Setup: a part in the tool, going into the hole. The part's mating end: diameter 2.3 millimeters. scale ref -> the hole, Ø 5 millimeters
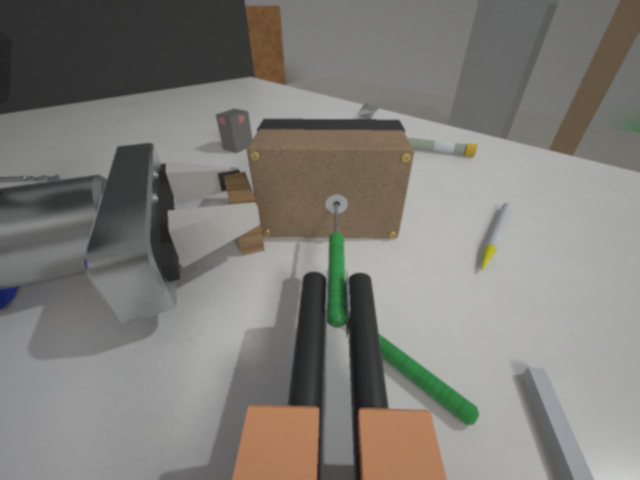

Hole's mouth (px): (336, 204)
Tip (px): (336, 203)
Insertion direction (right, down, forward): [0.02, -0.61, 0.79]
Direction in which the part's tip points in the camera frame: [0.02, -0.61, 0.79]
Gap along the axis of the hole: 0.0013 m
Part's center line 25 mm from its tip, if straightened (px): (336, 223)
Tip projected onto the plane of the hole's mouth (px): (336, 202)
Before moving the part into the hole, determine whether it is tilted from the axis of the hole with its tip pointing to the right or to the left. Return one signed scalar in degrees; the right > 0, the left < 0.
0
